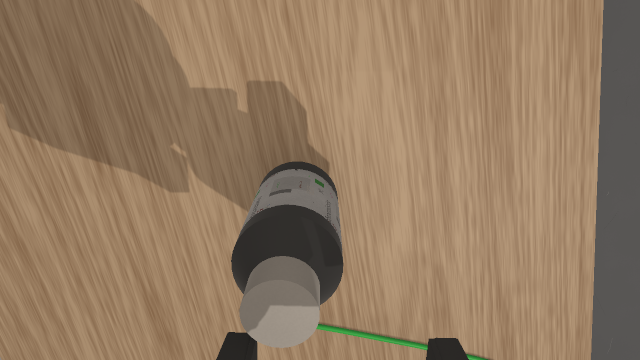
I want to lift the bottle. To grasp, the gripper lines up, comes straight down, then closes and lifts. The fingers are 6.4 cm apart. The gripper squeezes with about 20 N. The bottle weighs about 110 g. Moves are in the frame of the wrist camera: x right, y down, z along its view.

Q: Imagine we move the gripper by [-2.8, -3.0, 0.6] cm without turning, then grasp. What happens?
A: It's held firmly, and lifts cleanly.

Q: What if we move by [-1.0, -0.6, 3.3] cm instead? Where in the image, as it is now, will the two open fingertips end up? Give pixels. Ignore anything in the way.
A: [246, 312] and [386, 316]

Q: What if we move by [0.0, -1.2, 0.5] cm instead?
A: [259, 320] and [422, 324]

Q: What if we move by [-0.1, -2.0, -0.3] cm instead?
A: [254, 305] and [426, 310]

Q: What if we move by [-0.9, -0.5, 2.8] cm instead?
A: [247, 317] and [390, 321]
